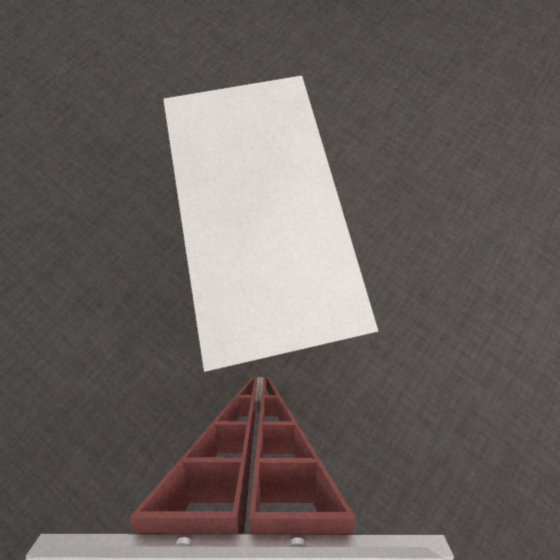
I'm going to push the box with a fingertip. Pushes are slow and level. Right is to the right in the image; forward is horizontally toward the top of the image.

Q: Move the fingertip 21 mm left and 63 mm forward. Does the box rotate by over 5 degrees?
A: Yes

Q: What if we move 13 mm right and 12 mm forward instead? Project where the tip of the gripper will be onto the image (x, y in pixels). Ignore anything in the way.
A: (281, 362)
